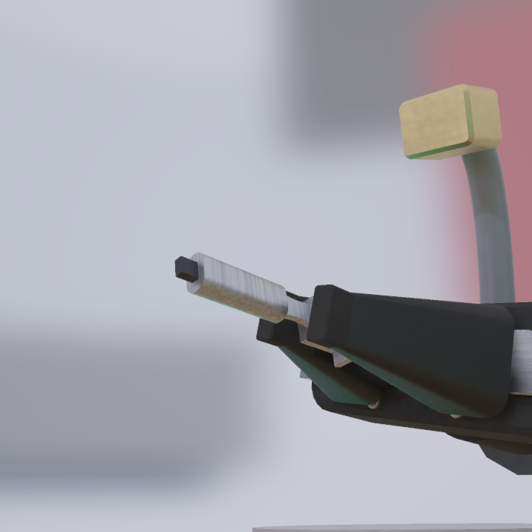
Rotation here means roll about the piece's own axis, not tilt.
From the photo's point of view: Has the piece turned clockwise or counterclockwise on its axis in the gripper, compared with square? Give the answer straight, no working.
Counterclockwise
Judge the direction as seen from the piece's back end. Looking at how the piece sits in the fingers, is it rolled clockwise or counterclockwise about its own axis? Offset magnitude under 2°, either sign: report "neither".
Clockwise
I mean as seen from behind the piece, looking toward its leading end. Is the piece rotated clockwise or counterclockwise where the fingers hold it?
Clockwise
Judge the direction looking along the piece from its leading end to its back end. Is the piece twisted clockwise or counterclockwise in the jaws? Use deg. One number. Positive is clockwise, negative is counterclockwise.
-25
